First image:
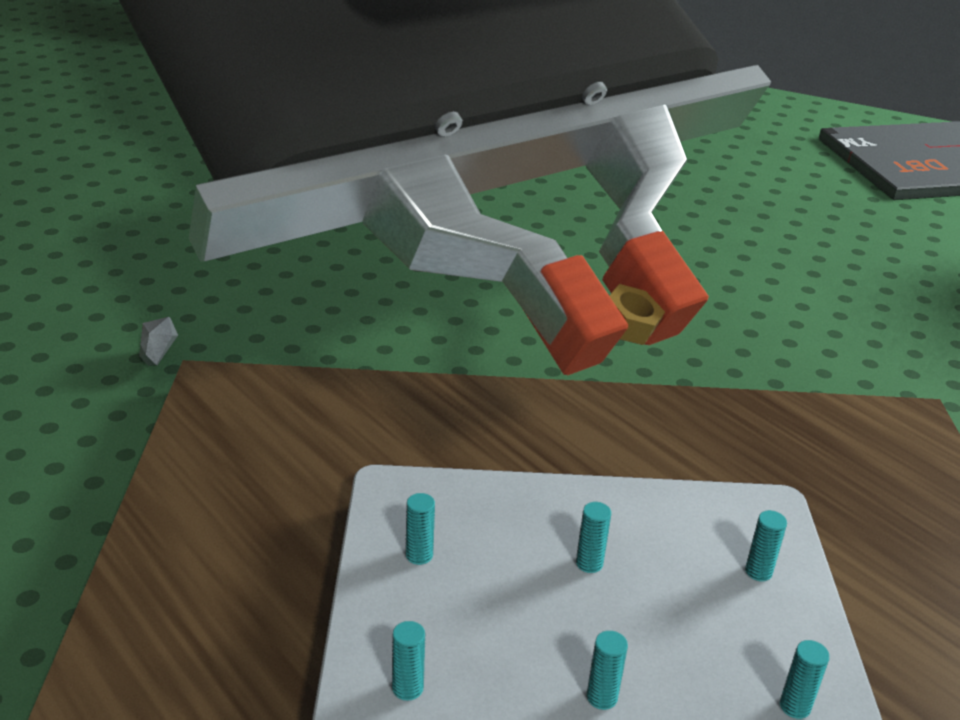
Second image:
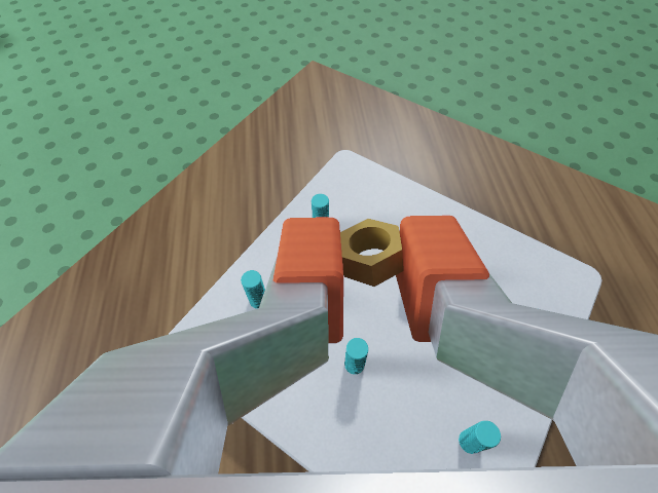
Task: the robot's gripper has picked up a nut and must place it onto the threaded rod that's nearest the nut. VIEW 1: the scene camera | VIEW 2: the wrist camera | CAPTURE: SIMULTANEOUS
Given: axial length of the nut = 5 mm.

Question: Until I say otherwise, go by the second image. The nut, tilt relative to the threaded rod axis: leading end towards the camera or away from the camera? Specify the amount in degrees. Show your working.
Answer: Leading end at [372, 262]
10 mm back along its center line: [366, 216]
If it were straight, that would be at [378, 228]
The difference has a component of 11.7 px away from the camera
At about 5.51 px/mm, that's 11.7 / 5.51 = 2.1 mm
Its rear end leans asin(2.1 / 10) = 12° that way, so its leading end points towards the camera
Answer: Towards, 12°
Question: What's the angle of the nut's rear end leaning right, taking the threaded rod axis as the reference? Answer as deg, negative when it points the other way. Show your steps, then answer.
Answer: Leading end at [372, 262]
10 mm back along its center line: [366, 216]
If it were straight, that would be at [378, 228]
The difference has a component of 14.8 px left
At about 6.8 px/mm, that's 14.8 / 6.8 = 2.2 mm
Its rear end leans asin(2.2 / 10) = 13° that way, so its leading end points right
Answer: -13
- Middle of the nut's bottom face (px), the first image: [625, 325]
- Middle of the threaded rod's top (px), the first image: [597, 510]
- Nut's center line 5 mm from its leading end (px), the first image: [636, 304]
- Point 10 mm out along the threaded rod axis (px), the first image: [603, 472]
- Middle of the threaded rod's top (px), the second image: [357, 348]
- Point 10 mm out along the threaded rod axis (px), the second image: [359, 334]
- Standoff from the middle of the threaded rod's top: 44.8 mm
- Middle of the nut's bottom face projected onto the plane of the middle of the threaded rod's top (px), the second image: [357, 348]
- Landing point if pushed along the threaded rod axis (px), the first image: [597, 510]
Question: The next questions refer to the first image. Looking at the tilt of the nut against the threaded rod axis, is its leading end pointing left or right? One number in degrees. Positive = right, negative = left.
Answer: -17
